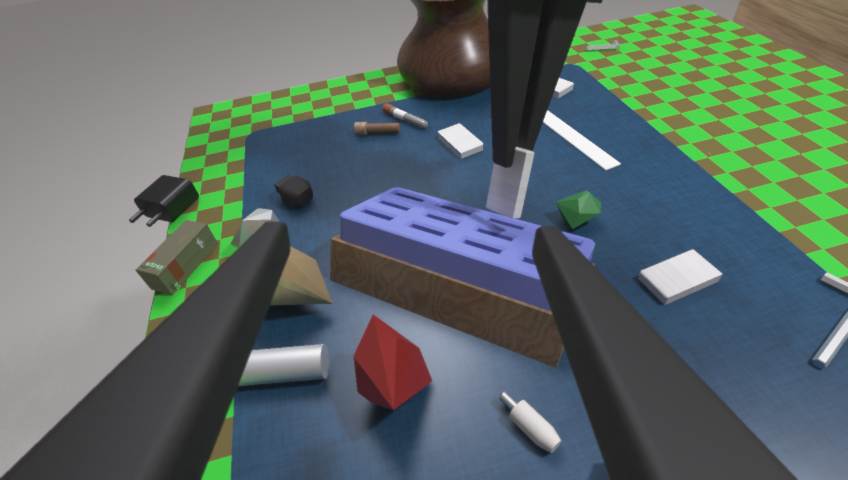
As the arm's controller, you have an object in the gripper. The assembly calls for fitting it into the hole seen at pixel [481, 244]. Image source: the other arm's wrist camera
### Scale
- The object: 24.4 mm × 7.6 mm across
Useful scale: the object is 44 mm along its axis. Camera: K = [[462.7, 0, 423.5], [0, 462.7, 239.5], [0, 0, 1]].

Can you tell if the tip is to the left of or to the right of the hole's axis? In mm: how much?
9.8 mm right
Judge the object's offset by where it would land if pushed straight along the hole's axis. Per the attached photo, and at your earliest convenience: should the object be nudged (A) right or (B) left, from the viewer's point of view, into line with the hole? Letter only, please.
B
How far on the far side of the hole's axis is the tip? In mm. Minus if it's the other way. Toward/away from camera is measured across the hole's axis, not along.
28.4
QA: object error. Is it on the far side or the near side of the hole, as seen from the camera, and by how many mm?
Far side, 28.4 mm
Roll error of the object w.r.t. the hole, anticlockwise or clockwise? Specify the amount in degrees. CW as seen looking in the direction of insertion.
24° clockwise
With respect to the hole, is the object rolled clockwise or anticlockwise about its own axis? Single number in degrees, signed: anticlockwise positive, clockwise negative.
-24
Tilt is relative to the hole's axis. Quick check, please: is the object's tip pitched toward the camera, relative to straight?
Yes
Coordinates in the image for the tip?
(502, 213)
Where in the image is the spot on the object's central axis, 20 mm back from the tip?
(508, 183)
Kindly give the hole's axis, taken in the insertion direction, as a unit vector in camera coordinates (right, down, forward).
[-0.09, 0.90, 0.43]
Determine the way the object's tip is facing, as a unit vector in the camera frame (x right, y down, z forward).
[-0.13, 0.93, 0.35]
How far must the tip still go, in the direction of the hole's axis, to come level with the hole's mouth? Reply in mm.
11.7 mm
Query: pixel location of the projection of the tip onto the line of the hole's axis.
(484, 227)
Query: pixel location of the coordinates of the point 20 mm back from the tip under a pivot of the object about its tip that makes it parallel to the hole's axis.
(507, 184)
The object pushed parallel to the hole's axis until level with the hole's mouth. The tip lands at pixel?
(499, 229)
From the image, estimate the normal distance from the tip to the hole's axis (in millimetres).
30.1
